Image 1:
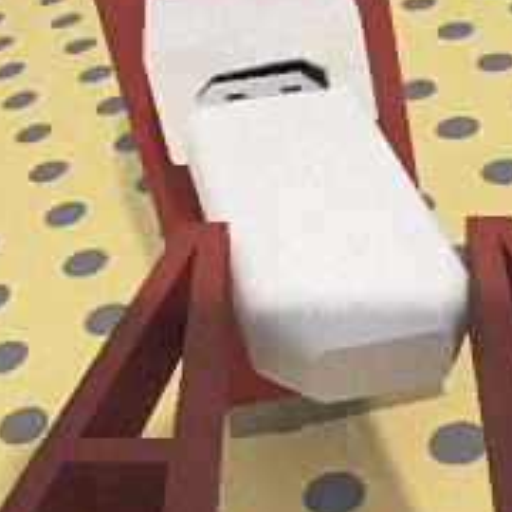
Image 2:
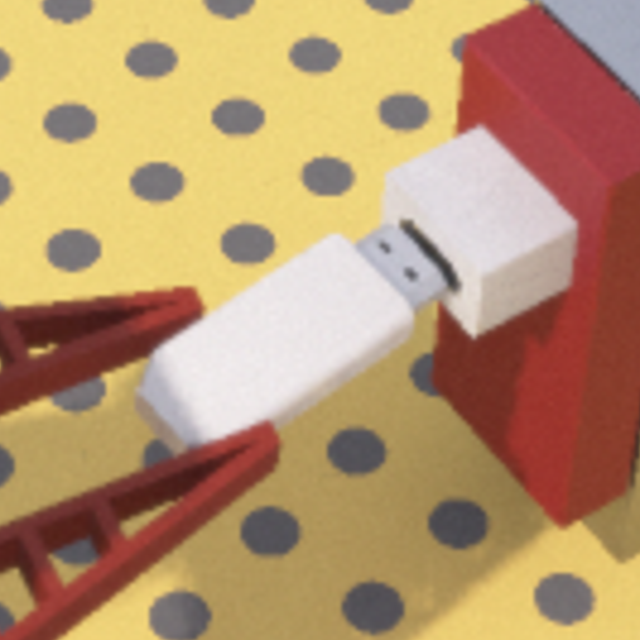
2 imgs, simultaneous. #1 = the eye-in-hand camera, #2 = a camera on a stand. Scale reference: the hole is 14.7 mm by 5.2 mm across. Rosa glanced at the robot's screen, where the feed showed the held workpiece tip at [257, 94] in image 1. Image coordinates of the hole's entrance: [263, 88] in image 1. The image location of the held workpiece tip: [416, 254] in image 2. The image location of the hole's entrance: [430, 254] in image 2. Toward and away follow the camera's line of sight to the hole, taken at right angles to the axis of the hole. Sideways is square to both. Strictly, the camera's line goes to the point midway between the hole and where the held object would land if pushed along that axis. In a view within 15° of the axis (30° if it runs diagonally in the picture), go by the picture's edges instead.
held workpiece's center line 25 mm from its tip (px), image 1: [309, 206]
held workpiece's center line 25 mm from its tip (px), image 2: [292, 338]

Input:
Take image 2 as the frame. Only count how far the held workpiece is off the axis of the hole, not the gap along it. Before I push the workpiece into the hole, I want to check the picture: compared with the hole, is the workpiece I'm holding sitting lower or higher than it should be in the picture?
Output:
higher
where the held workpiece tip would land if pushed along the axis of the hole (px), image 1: [255, 86]
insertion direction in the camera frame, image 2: [0.81, -0.34, 0.47]
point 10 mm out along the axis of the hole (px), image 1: [270, 130]
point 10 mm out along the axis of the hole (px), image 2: [376, 281]
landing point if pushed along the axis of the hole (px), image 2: [427, 248]

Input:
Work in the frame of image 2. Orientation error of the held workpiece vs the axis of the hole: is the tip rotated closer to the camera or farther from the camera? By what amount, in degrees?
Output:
4° farther

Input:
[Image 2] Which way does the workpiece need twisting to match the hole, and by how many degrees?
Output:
Counterclockwise, 9°

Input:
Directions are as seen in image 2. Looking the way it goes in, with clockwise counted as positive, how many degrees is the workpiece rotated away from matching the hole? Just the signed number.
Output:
+9

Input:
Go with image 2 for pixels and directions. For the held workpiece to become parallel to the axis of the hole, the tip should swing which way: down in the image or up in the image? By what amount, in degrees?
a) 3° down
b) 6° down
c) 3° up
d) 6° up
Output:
b

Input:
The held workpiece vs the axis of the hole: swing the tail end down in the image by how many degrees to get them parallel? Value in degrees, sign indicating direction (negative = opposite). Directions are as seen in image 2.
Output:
-6
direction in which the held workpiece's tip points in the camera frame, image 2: [0.73, -0.41, 0.55]
